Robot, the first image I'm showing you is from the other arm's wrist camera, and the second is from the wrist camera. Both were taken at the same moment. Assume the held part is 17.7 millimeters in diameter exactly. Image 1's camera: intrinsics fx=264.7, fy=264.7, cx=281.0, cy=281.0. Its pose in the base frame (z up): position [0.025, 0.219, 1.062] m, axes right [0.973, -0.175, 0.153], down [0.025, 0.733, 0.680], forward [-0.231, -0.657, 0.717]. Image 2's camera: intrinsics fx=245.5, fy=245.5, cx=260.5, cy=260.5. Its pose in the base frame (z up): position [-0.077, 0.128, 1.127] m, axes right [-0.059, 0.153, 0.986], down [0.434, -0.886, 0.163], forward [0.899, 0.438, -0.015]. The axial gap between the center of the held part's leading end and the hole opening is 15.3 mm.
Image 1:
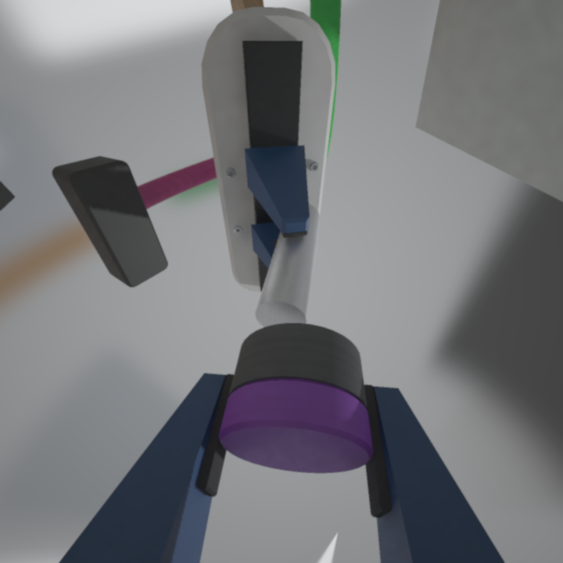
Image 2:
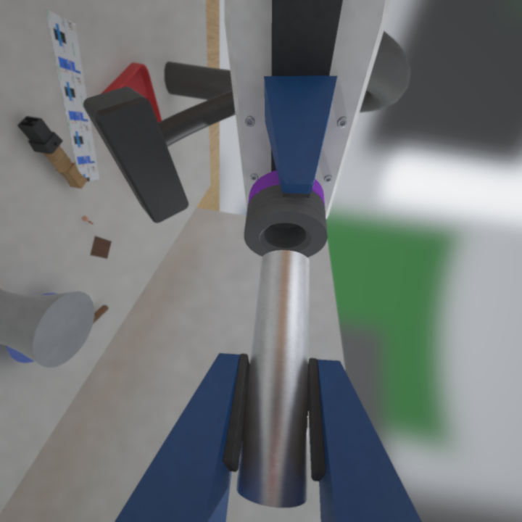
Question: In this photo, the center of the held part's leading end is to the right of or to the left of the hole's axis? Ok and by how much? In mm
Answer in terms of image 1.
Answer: Left, 7 mm
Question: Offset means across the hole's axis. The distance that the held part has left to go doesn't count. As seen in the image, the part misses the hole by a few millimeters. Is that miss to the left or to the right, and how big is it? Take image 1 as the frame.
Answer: To the left, 7 mm
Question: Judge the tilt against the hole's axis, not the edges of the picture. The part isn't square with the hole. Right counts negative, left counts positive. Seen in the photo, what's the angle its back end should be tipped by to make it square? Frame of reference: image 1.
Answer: 4°
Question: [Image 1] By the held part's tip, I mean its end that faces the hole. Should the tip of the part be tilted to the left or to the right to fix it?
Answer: The tip should be tilted to the right.
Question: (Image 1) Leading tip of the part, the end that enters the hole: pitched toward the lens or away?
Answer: Away
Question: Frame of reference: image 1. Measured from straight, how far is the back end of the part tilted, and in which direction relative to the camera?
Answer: 2°, toward the camera
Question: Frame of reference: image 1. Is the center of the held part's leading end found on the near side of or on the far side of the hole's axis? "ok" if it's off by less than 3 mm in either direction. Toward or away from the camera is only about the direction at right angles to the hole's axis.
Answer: ok
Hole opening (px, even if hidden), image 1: (299, 360)
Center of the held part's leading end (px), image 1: (280, 318)
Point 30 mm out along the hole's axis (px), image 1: (303, 289)
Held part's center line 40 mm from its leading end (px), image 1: (296, 247)
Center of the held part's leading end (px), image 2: (285, 262)
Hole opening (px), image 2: (284, 239)
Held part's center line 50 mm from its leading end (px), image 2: (275, 422)
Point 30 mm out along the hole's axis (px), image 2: (283, 306)
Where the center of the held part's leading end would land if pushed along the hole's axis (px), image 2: (285, 229)
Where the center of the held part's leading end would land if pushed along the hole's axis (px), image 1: (275, 358)
